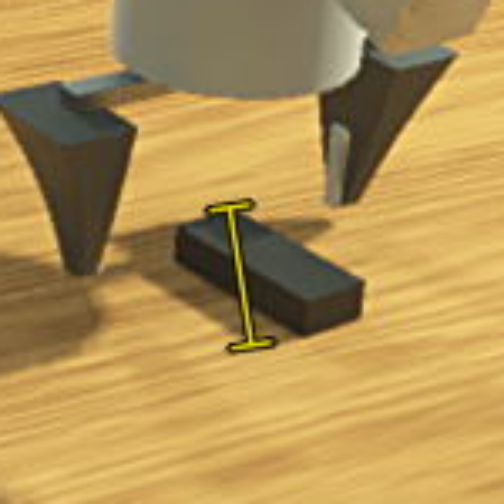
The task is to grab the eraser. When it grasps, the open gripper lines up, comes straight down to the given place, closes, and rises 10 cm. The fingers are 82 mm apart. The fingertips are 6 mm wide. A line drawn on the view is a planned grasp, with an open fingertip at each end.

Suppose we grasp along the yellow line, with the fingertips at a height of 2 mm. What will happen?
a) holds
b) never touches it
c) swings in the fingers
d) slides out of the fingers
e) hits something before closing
a
